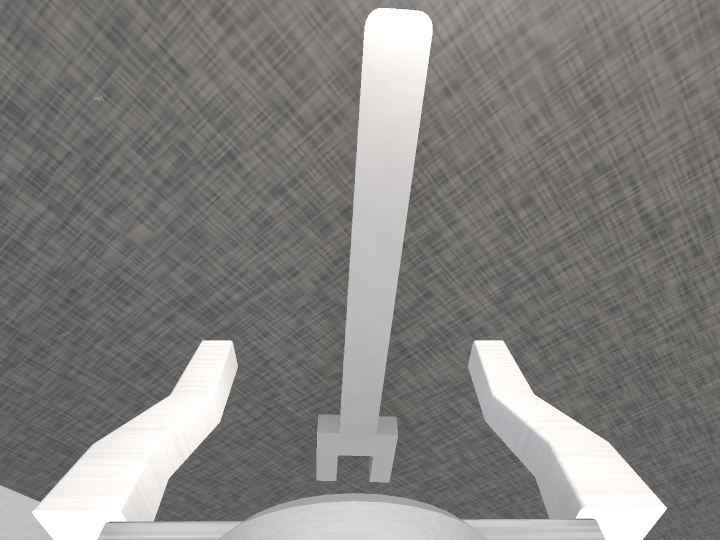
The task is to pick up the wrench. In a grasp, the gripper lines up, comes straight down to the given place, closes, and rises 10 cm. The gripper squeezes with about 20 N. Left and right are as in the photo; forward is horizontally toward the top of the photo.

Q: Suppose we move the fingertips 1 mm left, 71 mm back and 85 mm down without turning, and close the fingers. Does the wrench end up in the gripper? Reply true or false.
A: true

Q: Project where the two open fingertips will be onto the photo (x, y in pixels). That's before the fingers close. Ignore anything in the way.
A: (289, 339) and (416, 339)

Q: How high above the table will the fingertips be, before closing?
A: 5 mm
